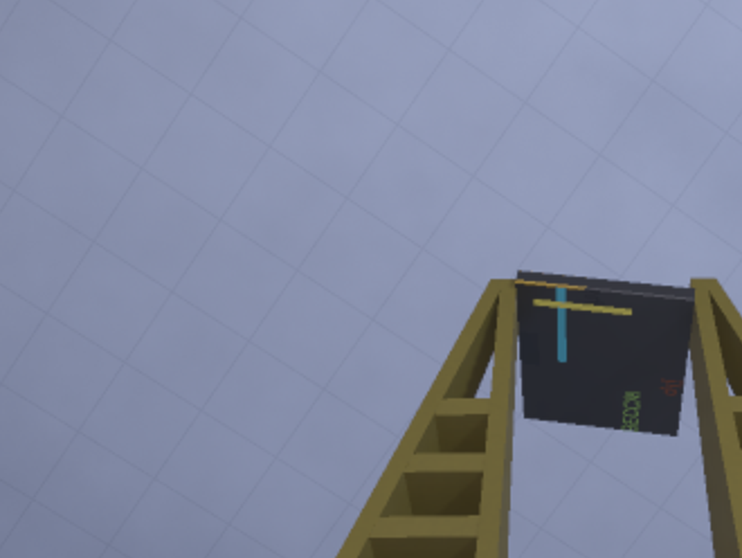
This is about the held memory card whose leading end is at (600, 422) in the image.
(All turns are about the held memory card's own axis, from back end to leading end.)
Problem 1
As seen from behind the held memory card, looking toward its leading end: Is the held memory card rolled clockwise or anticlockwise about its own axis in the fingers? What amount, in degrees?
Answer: clockwise, 9°
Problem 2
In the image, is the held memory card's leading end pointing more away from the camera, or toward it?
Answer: away
